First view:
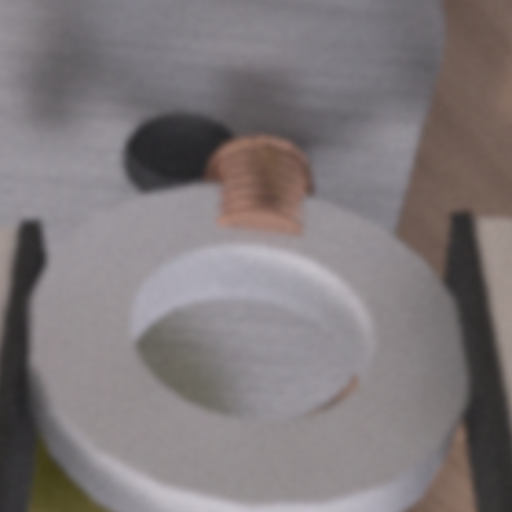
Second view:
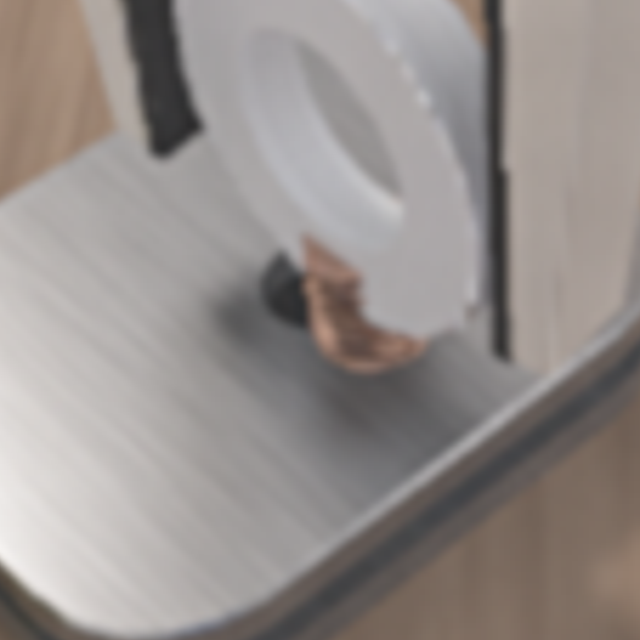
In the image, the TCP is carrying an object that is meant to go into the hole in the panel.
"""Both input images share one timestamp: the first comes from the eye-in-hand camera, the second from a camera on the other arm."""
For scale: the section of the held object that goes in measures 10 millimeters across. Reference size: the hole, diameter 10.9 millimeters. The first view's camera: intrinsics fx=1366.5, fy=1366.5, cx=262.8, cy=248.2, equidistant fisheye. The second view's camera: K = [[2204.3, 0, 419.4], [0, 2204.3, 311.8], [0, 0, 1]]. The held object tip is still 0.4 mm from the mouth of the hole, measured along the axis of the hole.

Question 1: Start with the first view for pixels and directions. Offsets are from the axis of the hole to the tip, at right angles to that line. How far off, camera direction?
1 mm too far from the camera.
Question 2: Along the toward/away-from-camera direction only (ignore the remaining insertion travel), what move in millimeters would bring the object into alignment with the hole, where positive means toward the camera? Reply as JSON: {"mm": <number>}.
{"mm": 1}
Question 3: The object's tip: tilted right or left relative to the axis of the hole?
right
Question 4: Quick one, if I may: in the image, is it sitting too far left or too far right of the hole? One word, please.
right
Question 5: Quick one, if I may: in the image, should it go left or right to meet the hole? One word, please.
left
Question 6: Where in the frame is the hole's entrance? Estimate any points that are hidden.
(182, 160)
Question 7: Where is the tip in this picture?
(260, 176)
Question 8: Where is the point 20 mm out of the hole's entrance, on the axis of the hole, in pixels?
(176, 320)
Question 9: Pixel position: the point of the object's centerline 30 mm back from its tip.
(243, 429)
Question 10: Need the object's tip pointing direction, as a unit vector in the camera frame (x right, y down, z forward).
[0.04, -0.66, 0.75]
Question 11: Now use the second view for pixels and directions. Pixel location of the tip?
(374, 329)
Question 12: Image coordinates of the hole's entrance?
(324, 283)
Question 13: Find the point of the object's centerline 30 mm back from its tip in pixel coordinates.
(337, 40)
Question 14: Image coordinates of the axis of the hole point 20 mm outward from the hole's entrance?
(305, 107)
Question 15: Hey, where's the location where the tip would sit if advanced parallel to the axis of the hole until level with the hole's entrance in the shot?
(374, 333)
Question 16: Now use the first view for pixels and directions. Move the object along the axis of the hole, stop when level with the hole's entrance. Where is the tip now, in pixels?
(260, 173)
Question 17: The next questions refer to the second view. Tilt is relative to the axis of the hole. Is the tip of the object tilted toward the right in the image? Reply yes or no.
yes
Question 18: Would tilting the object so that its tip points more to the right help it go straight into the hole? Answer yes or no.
no
